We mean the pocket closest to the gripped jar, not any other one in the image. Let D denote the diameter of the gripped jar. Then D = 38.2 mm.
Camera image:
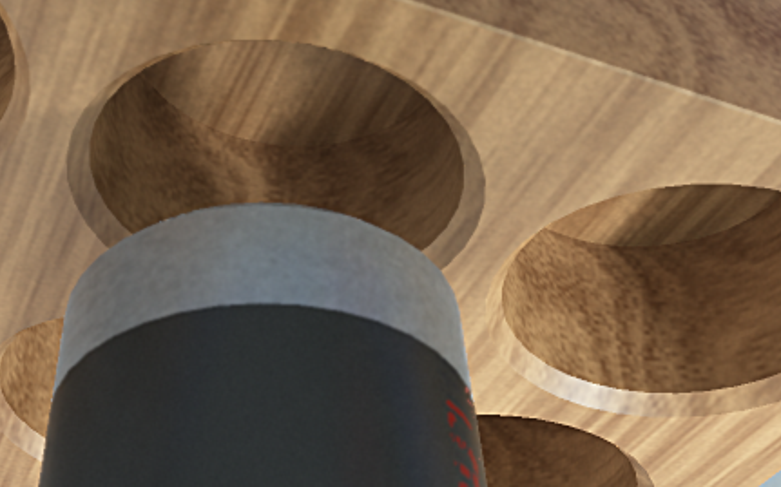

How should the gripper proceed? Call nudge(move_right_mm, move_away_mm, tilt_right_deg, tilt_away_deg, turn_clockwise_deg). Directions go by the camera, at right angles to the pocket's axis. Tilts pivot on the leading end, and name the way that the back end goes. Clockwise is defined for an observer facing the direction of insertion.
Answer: nudge(-0.1, -3.9, -5, 1, 0)
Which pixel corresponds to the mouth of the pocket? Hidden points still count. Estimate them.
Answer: [273, 191]
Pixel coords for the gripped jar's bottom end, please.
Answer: [262, 315]
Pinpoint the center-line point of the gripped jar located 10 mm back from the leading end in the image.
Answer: [262, 410]
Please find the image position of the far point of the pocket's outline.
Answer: [263, 301]
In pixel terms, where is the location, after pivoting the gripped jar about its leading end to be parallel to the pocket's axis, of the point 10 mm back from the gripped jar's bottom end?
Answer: [253, 410]
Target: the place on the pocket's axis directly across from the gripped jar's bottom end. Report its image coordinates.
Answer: [263, 291]
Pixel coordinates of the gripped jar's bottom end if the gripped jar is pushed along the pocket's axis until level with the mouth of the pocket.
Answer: [271, 214]
